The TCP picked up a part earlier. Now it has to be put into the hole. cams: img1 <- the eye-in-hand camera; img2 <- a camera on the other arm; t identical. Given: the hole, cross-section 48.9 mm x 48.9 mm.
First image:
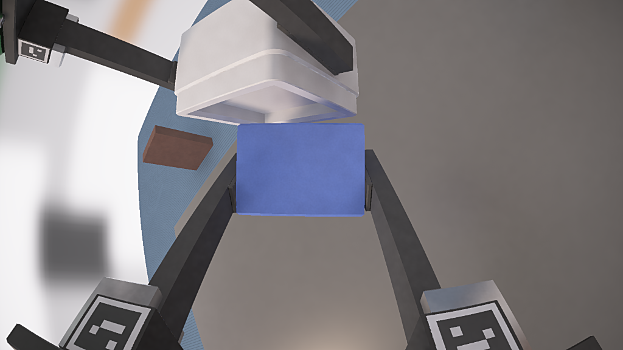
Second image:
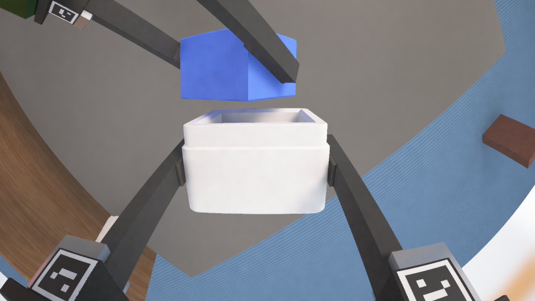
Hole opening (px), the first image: (267, 113)
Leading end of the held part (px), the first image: (303, 133)
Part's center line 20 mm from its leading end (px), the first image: (303, 177)
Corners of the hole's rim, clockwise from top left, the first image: (191, 114), (273, 88), (341, 115), (264, 127)
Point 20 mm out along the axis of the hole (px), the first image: (267, 157)
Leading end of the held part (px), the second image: (239, 96)
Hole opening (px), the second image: (257, 114)
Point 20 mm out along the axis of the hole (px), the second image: (256, 76)
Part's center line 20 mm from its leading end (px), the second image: (239, 62)
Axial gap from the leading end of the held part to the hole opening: 0.9 cm
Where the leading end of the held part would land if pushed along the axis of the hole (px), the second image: (240, 111)
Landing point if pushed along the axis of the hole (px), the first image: (303, 114)
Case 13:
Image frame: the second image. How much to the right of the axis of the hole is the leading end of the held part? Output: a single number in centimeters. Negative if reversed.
-1.0
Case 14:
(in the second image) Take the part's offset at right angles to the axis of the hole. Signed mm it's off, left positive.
10 mm
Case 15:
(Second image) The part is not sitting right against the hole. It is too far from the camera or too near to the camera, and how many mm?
Too far from the camera, by 13 mm.
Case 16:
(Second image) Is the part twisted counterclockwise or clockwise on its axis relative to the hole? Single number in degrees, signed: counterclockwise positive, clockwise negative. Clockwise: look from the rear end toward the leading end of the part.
-31.4
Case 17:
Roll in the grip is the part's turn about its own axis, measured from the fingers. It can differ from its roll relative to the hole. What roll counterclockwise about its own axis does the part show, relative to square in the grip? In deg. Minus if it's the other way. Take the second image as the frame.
0.0
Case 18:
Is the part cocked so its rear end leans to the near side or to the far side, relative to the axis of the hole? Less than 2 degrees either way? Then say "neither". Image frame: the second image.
neither
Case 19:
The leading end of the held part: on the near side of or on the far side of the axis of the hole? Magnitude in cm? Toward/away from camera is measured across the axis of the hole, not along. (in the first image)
0.3 cm to the far side
